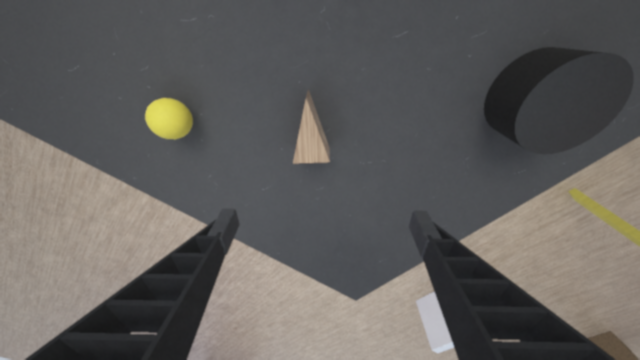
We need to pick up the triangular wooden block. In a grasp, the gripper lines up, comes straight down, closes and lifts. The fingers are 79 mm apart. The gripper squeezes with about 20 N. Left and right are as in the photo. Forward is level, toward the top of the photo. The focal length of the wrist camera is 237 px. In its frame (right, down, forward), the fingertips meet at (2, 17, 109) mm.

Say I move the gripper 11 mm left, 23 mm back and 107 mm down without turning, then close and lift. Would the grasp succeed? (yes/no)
yes

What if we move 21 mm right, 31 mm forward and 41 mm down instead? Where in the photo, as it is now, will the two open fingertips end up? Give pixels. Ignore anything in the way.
(289, 120) and (439, 121)

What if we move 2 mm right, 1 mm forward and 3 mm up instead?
(238, 220) and (416, 222)
